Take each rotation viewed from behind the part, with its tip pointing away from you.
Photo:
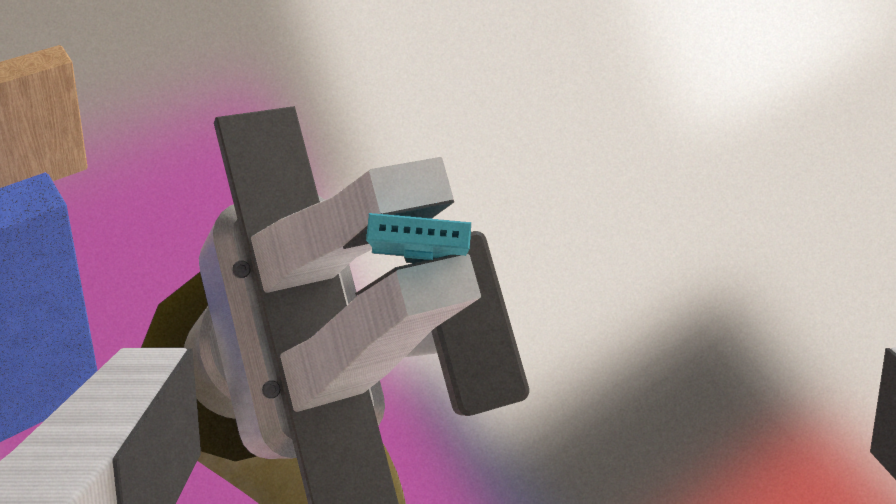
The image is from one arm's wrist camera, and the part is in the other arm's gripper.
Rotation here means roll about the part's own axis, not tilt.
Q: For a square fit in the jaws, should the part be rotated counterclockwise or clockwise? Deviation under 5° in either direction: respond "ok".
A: Clockwise
